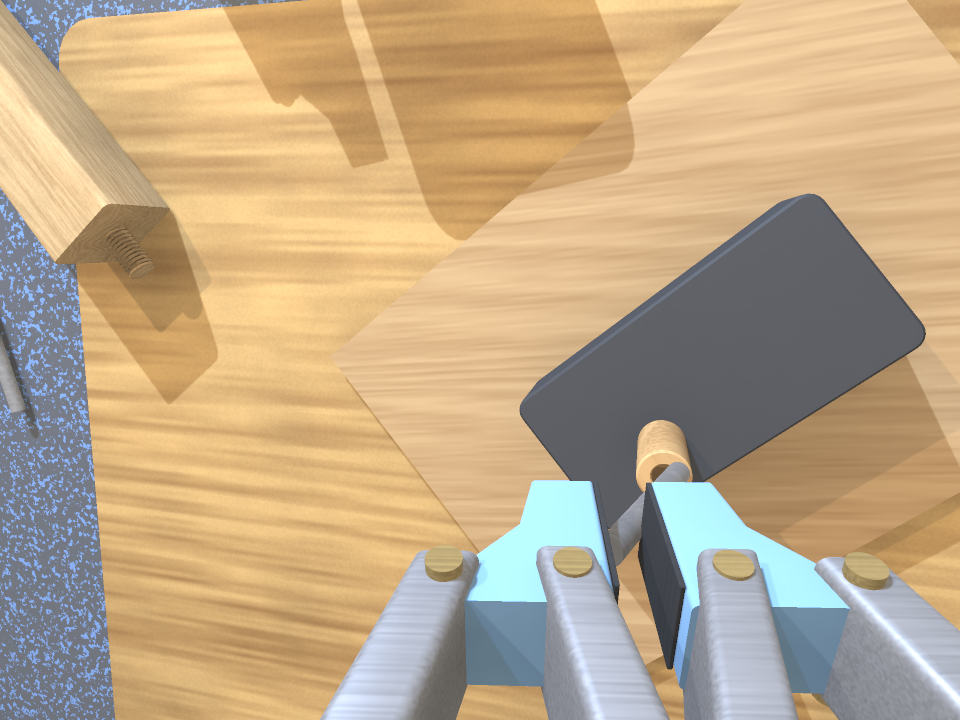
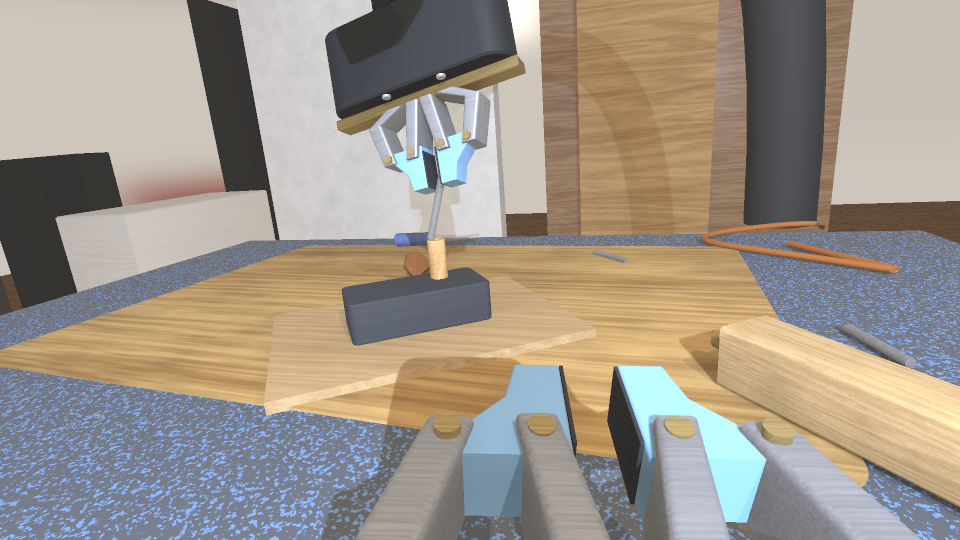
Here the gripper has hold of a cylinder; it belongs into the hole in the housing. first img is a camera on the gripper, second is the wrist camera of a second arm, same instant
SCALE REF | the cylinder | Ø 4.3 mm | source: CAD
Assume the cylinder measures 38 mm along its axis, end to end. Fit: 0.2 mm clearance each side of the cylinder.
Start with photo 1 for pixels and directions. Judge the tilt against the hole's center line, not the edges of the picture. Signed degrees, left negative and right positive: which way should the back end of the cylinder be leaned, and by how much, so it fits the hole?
+17°

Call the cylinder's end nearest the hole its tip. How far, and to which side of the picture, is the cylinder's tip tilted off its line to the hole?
17° to the right

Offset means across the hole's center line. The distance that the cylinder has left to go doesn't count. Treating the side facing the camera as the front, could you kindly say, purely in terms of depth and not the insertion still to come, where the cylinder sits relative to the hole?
In front of it

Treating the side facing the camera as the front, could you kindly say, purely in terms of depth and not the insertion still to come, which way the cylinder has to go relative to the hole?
Toward the back

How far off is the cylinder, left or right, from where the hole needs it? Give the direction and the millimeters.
2.7 mm right

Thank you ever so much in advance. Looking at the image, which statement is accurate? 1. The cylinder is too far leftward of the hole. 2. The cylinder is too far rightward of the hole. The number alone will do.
2
